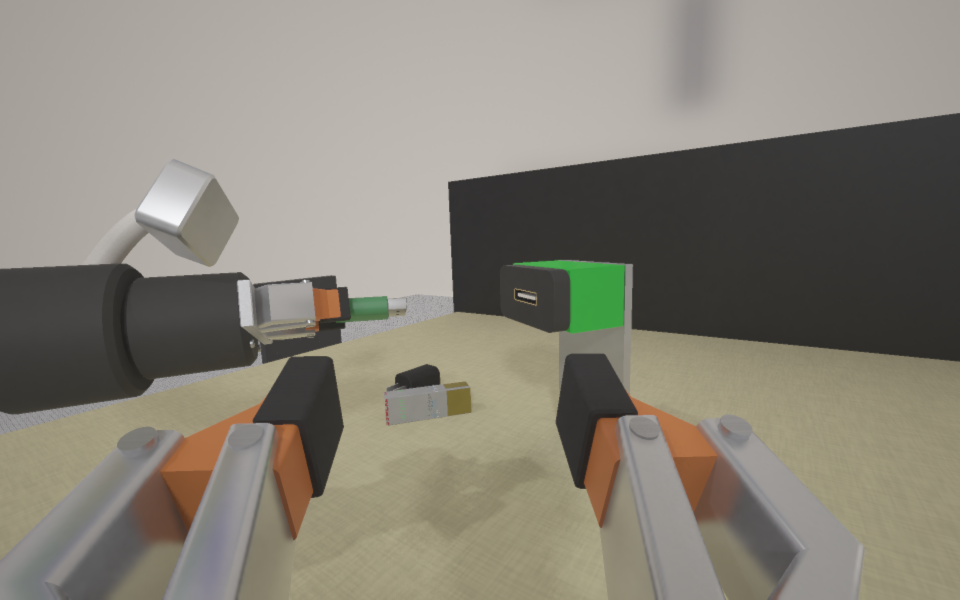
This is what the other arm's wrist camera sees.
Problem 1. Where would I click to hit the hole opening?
(525, 296)
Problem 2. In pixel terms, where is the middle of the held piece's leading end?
(405, 307)
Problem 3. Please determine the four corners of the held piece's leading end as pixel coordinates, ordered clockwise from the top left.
(406, 297), (407, 308), (405, 315), (404, 305)
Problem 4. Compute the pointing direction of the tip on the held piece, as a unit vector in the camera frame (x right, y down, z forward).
[0.97, -0.06, 0.22]
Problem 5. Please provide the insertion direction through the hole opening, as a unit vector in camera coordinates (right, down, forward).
[0.92, -0.09, 0.39]
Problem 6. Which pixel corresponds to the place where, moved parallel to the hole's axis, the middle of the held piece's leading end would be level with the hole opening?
(524, 295)
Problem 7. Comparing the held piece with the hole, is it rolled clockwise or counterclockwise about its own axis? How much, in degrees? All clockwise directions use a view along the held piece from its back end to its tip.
18 degrees counterclockwise
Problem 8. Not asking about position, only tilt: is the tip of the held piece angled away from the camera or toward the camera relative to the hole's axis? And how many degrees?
10 degrees toward
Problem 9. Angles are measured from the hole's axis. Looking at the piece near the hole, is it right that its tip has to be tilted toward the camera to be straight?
No
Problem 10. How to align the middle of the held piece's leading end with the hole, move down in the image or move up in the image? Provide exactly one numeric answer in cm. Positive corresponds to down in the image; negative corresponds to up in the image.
0.11
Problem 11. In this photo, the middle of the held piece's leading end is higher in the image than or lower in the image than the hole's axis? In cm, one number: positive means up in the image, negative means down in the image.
0.11
